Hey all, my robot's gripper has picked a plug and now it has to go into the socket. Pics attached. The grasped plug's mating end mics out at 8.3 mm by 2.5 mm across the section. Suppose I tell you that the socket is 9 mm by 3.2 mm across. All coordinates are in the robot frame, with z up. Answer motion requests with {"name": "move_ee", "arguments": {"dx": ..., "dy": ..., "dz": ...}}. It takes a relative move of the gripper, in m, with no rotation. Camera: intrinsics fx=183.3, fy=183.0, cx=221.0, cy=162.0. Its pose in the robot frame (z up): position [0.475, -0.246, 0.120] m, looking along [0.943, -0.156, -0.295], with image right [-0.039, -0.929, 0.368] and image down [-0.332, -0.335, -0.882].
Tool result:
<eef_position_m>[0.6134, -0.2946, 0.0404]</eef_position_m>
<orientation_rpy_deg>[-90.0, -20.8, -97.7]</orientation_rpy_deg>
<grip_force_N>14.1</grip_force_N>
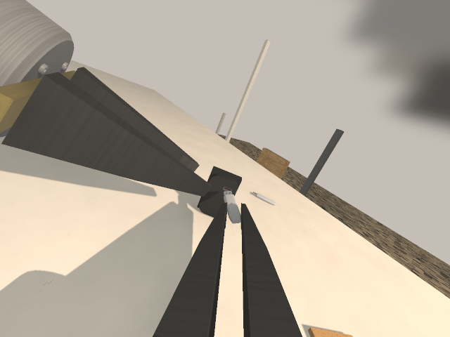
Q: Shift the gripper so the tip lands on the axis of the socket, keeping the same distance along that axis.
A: {"name": "move_ee", "arguments": {"dx": 0.0000, "dy": -0.0001, "dz": -0.0017}}

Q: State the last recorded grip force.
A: 14.1 N
